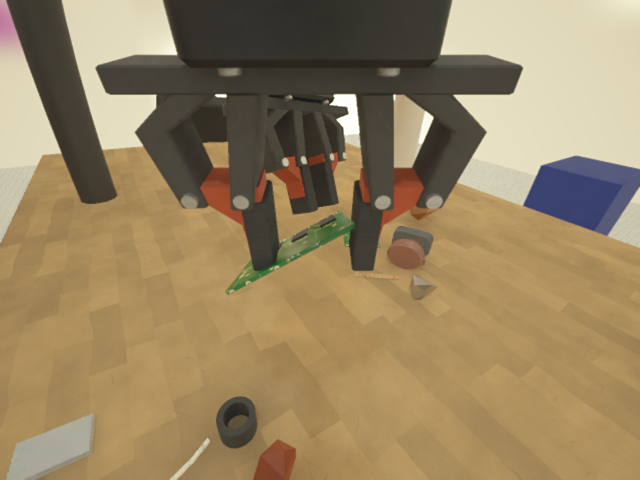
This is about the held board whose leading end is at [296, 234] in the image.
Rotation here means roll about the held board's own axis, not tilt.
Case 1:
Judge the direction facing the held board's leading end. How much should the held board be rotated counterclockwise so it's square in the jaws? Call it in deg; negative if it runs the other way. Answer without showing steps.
28
